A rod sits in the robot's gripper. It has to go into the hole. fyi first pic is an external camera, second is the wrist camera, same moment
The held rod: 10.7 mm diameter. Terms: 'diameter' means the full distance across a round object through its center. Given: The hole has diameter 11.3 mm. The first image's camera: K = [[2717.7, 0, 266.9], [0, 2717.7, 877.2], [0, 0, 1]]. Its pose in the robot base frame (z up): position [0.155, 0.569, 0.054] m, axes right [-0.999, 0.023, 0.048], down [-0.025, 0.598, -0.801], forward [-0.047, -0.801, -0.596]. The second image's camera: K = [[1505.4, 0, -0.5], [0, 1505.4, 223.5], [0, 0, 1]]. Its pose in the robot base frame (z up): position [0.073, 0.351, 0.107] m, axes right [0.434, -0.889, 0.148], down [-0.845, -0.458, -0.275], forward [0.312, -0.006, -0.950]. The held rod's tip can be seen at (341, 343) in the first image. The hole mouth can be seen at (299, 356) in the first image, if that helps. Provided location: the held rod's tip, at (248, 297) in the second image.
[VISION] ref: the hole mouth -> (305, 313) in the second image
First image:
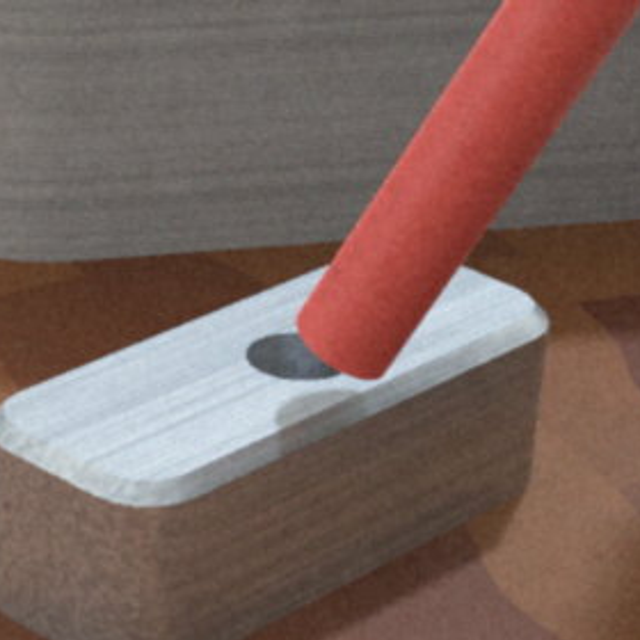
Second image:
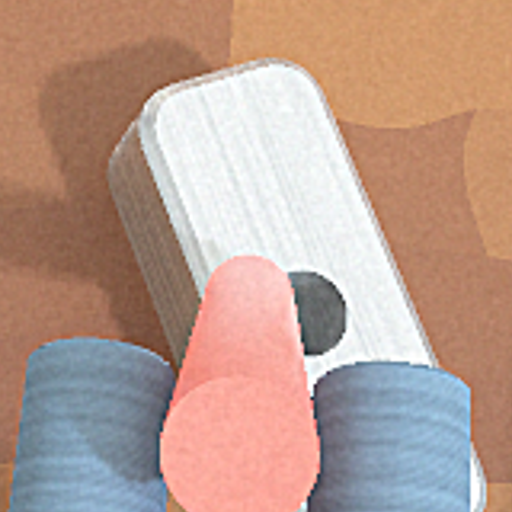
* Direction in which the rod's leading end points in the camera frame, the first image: [-0.49, 0.63, 0.60]
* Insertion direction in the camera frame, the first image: [-0.05, 0.80, 0.60]
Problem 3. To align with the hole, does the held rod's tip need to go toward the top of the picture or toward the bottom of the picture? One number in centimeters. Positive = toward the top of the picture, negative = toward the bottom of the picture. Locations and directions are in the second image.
-0.03
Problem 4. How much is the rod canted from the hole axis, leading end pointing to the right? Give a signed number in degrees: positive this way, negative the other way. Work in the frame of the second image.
17.7
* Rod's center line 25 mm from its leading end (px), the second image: (246, 327)
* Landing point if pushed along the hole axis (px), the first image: (338, 394)
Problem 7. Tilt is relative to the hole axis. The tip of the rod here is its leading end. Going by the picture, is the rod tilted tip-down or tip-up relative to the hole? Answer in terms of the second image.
tip-up
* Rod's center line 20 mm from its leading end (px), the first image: (447, 188)
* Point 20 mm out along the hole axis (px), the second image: (365, 274)
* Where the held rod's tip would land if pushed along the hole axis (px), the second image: (235, 308)
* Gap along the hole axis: 0.56 cm
